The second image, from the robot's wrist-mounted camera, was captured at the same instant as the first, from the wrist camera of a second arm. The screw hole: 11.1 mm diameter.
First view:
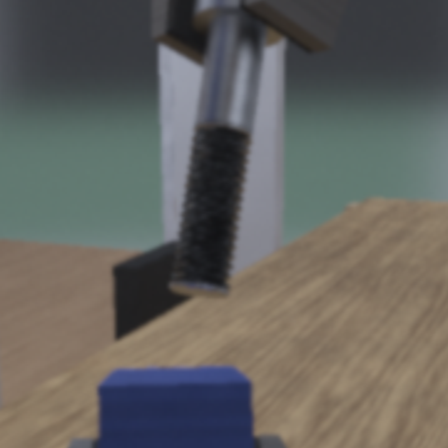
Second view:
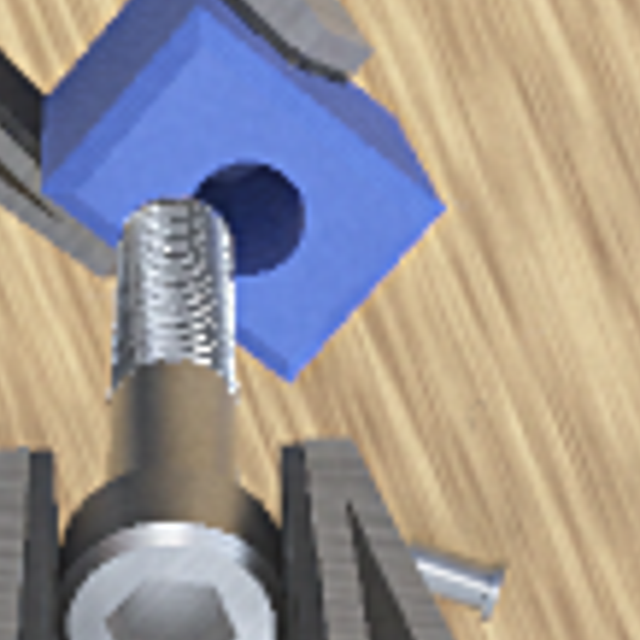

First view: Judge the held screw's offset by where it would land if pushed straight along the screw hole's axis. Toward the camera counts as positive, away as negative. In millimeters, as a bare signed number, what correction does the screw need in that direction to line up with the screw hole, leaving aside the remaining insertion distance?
-6.4
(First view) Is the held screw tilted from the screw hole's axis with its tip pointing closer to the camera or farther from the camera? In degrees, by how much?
closer, 5°
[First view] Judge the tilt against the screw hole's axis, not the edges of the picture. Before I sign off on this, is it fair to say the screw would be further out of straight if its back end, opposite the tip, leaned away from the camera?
Yes
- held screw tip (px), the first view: [199, 292]
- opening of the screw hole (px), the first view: [178, 367]
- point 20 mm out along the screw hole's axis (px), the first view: [176, 246]
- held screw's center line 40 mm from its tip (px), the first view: [234, 56]
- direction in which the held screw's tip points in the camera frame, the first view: [-0.14, 0.98, -0.16]
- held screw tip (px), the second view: [174, 243]
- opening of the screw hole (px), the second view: [246, 219]
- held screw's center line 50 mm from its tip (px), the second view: [171, 606]
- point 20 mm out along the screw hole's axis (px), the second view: [264, 292]
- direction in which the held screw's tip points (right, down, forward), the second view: [-0.01, -0.45, 0.89]
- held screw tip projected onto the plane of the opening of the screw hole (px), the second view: [169, 203]
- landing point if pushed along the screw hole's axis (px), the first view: [201, 367]
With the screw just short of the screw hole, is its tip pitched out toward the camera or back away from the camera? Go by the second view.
Out toward the camera
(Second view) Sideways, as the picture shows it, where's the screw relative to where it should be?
Too far left
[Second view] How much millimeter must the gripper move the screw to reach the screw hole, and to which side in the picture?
6.7 mm to the right
